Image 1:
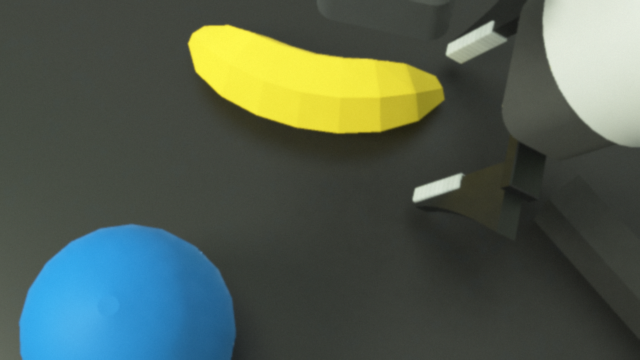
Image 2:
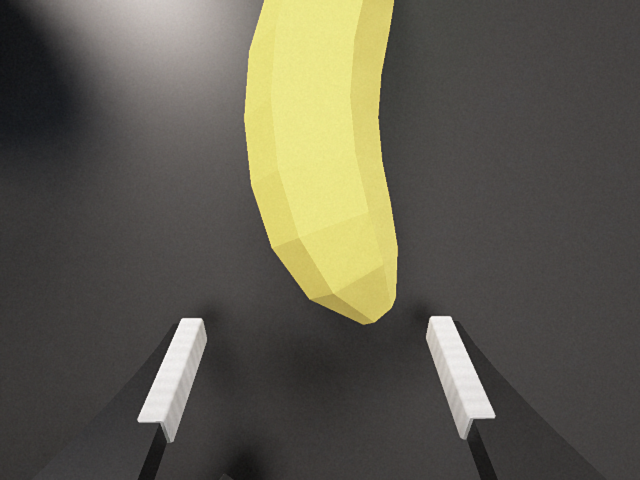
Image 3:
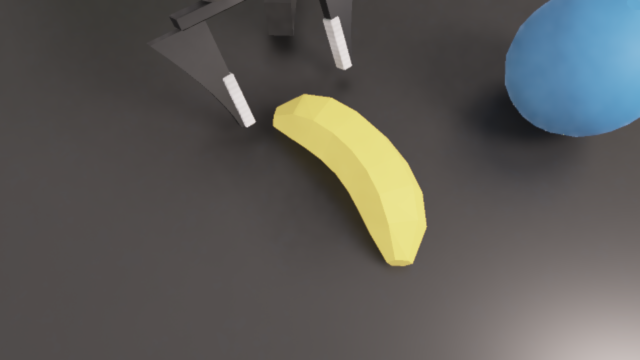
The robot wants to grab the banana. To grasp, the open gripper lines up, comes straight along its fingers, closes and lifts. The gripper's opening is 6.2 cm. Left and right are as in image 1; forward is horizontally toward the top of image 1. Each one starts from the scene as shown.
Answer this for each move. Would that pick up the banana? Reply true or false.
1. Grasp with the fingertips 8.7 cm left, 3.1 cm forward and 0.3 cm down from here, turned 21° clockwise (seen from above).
true
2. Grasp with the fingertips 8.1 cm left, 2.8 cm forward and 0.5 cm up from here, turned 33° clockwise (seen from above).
true
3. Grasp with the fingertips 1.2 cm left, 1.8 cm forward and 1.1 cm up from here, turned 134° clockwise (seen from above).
false
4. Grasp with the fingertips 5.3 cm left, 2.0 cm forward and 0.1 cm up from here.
true
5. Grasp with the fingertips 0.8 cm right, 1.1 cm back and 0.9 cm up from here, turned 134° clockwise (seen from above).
false
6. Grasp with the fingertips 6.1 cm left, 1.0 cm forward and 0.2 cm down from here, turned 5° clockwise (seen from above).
true
